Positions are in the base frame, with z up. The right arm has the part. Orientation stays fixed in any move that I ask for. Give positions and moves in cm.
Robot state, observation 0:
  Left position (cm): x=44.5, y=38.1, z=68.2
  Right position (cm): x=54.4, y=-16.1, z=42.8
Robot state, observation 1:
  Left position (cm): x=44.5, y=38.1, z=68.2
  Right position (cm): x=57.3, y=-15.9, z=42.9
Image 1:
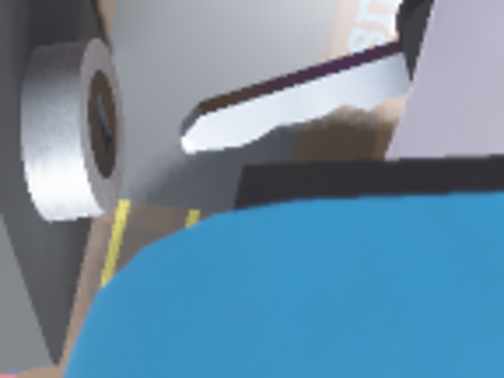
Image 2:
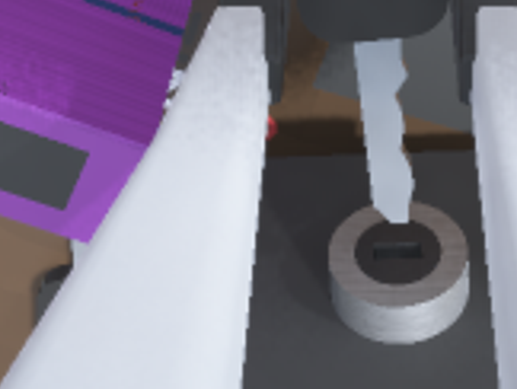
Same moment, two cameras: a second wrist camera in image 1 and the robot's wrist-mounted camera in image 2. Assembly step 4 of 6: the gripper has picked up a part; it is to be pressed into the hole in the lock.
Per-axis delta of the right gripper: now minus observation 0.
x=2.9, y=0.2, z=0.1

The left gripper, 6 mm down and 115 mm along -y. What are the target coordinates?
x=44.5, y=26.6, z=67.6
